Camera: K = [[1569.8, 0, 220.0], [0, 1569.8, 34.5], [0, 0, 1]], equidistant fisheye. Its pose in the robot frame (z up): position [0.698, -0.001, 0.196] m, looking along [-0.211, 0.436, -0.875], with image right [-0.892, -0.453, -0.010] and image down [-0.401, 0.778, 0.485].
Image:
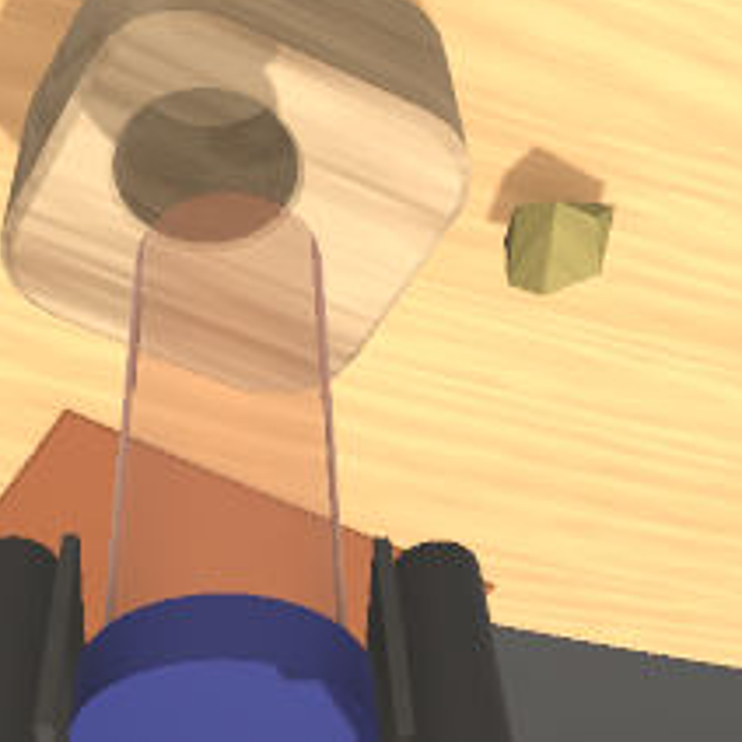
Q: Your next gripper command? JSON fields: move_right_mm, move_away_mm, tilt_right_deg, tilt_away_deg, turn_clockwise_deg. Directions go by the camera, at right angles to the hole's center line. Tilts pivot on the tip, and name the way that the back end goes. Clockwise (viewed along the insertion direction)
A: {"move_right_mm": -3.1, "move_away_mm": 2.2, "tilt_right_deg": 0, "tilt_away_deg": 0, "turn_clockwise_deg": 0}

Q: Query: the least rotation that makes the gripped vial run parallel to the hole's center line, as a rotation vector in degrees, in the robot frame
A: [0, 0, 0]

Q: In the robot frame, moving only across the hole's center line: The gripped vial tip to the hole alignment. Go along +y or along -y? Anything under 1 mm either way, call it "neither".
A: +y

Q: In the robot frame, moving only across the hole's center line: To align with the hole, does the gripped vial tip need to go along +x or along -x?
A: +x

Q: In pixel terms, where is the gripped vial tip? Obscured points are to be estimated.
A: (229, 264)

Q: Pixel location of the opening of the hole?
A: (205, 172)

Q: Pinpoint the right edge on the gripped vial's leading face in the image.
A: (312, 265)

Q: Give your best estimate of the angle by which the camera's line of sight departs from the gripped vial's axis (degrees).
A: 37°

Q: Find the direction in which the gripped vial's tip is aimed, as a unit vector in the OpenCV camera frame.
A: [0.01, -0.48, 0.87]

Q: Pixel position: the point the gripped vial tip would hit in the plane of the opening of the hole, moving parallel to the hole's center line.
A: (230, 158)

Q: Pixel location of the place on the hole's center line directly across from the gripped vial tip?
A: (201, 278)
